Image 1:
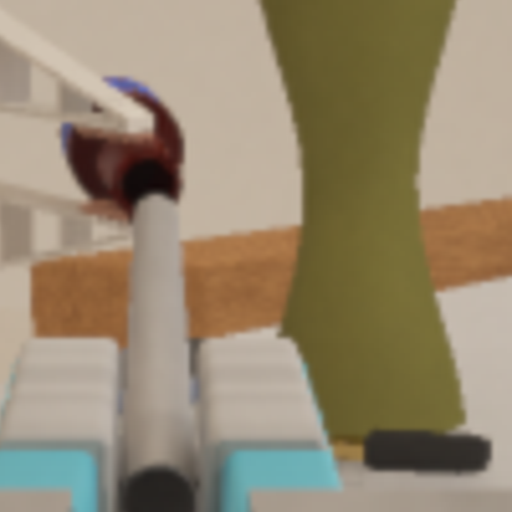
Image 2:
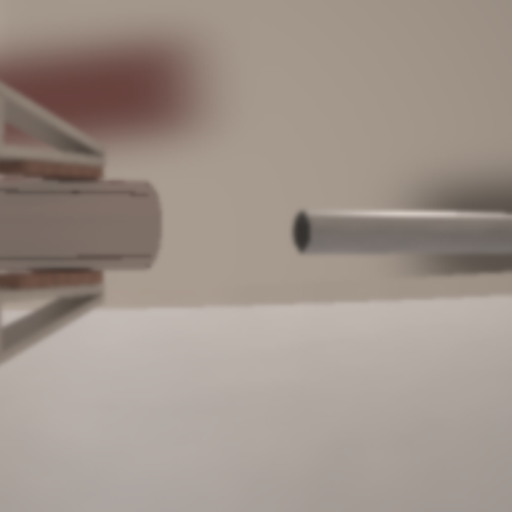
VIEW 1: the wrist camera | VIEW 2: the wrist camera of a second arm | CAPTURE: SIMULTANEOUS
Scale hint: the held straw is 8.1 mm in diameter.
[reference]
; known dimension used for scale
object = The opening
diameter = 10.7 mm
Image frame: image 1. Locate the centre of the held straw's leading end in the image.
[156, 217]

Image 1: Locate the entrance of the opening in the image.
[147, 185]

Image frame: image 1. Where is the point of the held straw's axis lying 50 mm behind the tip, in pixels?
[157, 277]

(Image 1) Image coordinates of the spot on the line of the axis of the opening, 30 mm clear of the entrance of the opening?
[164, 213]

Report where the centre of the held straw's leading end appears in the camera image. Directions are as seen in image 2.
[301, 231]

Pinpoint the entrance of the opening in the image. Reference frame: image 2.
[146, 225]

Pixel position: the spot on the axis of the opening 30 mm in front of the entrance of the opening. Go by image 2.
[301, 227]

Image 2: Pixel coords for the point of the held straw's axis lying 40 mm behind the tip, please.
[475, 233]

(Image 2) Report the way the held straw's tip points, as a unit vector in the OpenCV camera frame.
[-0.97, 0.00, -0.23]

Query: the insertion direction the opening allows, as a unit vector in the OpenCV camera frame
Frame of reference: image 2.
[-0.94, 0.00, -0.34]

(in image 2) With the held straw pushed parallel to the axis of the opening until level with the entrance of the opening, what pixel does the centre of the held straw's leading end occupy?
[149, 230]

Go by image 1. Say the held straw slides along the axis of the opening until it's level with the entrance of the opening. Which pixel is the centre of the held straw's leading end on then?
[140, 189]

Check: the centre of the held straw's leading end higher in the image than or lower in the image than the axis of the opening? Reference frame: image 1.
lower

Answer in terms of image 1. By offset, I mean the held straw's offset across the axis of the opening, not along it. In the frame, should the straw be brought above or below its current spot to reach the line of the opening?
Above

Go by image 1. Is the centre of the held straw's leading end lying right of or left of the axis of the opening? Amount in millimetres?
left, 1.4 mm

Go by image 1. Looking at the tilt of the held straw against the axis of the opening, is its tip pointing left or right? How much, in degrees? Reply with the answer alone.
right, 6°

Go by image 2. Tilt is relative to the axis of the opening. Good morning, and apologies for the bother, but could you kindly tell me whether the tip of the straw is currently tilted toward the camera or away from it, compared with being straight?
Away

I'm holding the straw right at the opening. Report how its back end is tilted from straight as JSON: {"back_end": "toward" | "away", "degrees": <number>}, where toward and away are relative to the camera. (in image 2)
{"back_end": "toward", "degrees": 6}
